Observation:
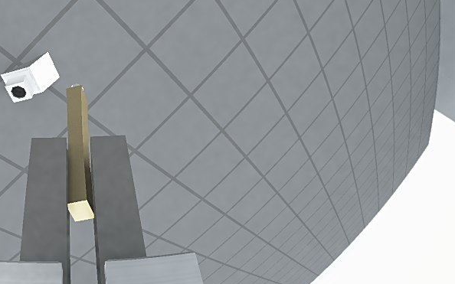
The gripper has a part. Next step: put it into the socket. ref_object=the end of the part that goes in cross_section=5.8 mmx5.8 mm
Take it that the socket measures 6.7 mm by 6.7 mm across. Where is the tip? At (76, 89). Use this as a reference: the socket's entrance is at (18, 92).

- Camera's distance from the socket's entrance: 17.7 cm
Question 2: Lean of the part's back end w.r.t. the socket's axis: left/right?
Right
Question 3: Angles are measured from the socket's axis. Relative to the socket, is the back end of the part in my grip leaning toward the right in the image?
Yes
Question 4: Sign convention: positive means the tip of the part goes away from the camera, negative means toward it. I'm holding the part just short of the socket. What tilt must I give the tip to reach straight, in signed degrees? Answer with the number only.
-2.3
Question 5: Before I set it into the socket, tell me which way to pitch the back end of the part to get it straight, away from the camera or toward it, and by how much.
Away from the camera by 2.3°
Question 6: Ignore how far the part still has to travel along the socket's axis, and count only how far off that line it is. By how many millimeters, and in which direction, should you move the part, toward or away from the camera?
13 mm away from the camera
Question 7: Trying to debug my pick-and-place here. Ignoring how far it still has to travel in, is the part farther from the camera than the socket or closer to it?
Closer
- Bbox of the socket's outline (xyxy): [11, 86, 25, 98]
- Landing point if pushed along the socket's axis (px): (77, 84)
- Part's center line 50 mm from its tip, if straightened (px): (67, 173)
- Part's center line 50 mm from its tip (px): (79, 171)
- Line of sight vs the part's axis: 35.4°
